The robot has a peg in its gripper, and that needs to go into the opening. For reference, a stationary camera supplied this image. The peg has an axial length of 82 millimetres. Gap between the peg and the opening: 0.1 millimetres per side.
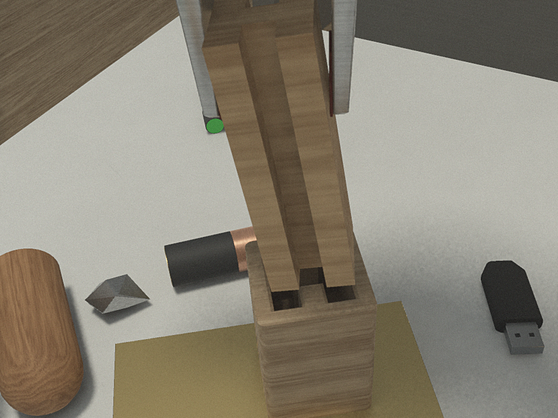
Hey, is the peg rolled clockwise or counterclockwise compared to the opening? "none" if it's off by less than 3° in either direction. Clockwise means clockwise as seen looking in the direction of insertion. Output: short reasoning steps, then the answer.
Across its leading end, its midline runs from (273, 261) to (354, 254)
Matched to the opening, that would run from (274, 267) to (353, 248)
So it's rolled about 11° clockwise
So: Clockwise
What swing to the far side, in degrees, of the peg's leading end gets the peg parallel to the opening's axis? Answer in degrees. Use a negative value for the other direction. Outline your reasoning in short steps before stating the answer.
If it were straight, the peg would be seen about 44° from end-on
It's seen about 44° from end-on
Its back end leans 44 - 44 = 0°
So: 0
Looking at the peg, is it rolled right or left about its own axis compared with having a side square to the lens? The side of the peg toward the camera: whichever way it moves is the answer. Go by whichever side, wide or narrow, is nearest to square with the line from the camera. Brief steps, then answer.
Across its leading end, its midline runs from (273, 261) to (354, 254)
Square to the camera, that would run from (273, 266) to (353, 249)
So it's rolled about 10° left
So: Left
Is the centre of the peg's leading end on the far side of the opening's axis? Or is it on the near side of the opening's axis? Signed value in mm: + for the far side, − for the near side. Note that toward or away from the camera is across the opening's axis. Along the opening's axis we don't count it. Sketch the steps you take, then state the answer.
Leading end at (313, 257), opening at (307, 272)
Gap along the axis ≈ 7.7 mm
Pushed straight in, it lands at (314, 274)
Its miss has a component of 2.2 px to the near side
Scale that way ≈ 2.35 px/mm
Offset = 2.2 / 2.35 = 0.9 mm
So: -0.9
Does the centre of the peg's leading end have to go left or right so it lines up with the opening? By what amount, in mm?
1.9 mm left
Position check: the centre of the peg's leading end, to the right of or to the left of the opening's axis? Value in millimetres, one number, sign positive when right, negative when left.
1.9
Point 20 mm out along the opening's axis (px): (305, 226)
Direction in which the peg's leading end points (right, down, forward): [0.18, 0.73, 0.66]
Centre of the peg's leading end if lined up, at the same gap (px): (307, 255)
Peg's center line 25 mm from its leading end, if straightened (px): (311, 195)
